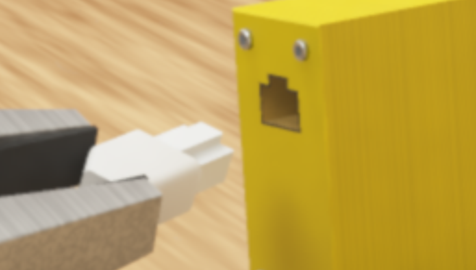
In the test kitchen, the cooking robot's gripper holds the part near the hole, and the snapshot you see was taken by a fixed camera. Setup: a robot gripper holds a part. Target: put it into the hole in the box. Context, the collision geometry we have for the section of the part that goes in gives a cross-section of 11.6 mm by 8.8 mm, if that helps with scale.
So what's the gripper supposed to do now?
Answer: Tilt the part's tail end 6° up in the image and 24° away from the camera, pivoting on its leading end. Twist it 22° counterclockwise, as seen from its tail end. Shift the part 5 mm up in the image and 3 mm towards the camera. Then guide it straight in.
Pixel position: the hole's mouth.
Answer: (279, 107)
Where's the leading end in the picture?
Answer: (205, 152)
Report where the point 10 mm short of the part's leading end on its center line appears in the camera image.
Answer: (176, 164)
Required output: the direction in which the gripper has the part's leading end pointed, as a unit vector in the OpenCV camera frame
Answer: [0.44, -0.13, 0.89]
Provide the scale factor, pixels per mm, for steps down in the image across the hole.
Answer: 5.2
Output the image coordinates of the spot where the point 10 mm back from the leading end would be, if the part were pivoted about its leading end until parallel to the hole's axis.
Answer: (160, 162)
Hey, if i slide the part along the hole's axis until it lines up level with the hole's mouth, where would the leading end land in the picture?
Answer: (277, 137)
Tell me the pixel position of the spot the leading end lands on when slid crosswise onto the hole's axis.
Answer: (206, 122)
